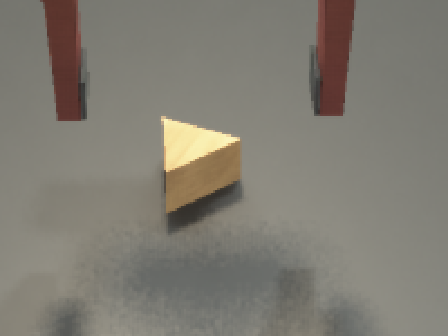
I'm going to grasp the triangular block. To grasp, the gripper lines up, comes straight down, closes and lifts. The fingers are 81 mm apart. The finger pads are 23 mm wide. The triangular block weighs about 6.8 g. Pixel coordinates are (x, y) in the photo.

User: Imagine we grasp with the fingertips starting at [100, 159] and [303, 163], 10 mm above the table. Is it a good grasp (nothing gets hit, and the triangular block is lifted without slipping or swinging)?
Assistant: Yes
